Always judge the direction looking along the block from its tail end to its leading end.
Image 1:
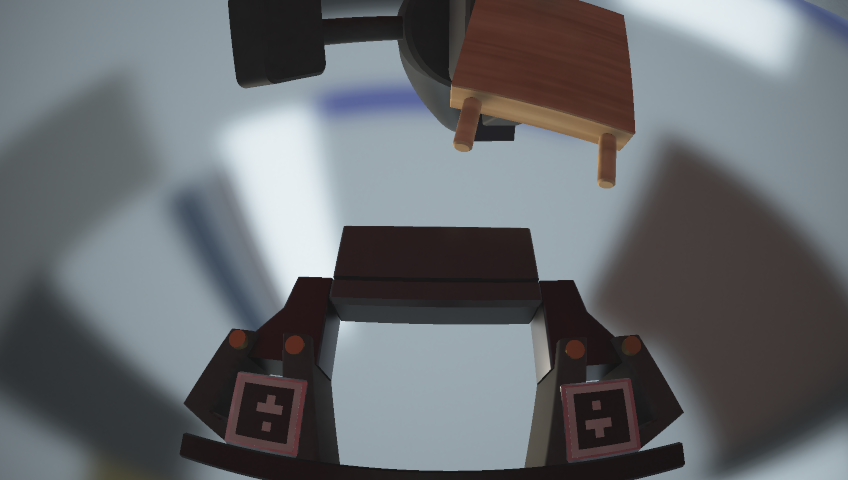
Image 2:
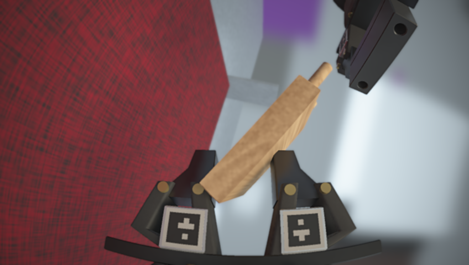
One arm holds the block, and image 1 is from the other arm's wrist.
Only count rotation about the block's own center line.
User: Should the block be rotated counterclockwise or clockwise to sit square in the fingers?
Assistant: clockwise
